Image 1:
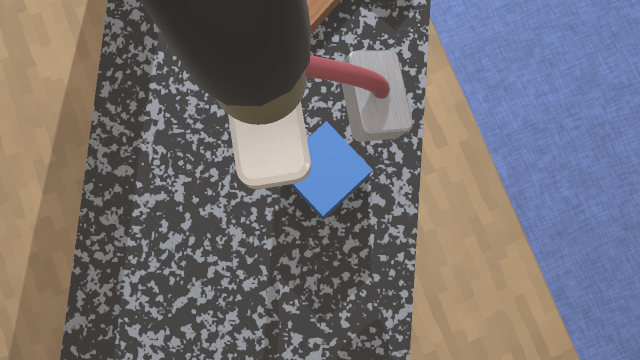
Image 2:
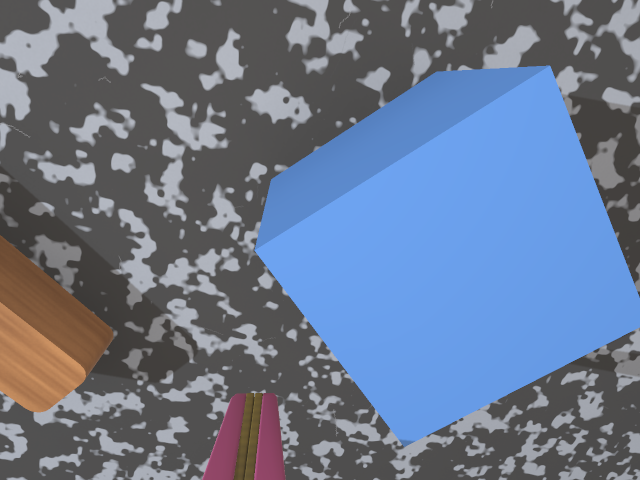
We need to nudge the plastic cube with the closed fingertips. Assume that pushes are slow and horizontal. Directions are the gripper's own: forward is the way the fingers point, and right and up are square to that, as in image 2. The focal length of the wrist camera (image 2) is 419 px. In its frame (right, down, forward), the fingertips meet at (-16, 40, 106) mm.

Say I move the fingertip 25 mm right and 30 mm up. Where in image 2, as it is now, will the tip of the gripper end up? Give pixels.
(358, 291)

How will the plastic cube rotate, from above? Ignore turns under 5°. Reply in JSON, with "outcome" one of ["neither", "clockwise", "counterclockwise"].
{"outcome": "clockwise"}

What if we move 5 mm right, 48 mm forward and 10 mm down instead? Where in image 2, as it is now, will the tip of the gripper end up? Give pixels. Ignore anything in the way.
(280, 327)

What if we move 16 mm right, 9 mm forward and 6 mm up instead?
(318, 355)

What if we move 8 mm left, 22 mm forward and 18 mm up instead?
(232, 293)

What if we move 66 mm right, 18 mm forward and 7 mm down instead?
(477, 372)

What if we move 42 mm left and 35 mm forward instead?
(132, 325)
